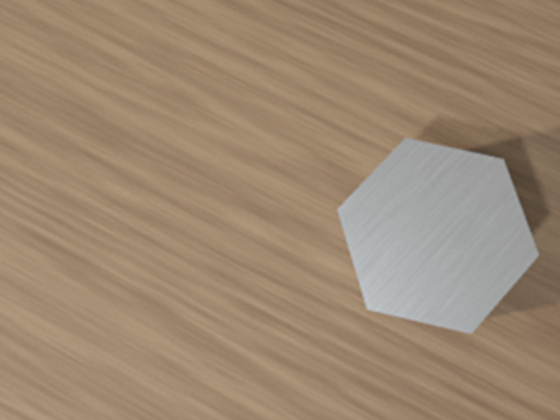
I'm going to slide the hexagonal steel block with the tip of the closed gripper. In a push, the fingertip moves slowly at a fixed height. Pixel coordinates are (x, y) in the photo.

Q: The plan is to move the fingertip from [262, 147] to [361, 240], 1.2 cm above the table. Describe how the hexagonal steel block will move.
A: It slides, and turns counterclockwise by about 10° (seen from above).
